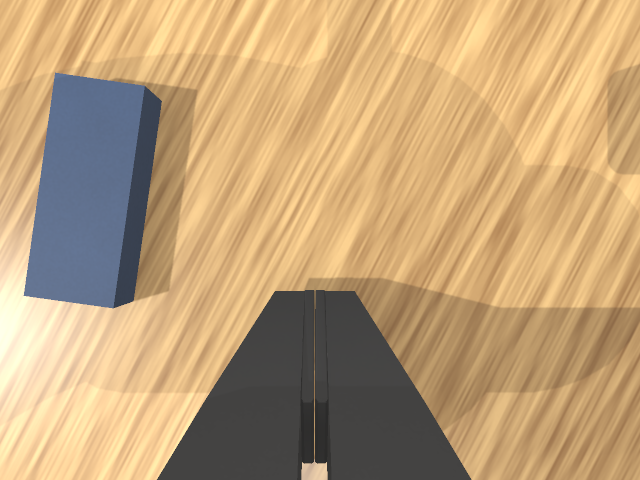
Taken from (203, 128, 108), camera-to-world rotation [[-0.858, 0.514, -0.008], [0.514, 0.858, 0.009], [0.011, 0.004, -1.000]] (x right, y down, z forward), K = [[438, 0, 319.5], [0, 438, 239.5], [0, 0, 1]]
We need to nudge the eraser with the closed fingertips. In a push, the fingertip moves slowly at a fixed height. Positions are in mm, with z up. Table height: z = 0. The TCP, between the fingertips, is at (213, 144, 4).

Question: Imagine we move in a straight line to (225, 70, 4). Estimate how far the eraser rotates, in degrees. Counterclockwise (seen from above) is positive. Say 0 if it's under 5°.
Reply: 25

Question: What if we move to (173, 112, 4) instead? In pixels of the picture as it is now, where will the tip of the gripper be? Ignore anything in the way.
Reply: (388, 115)
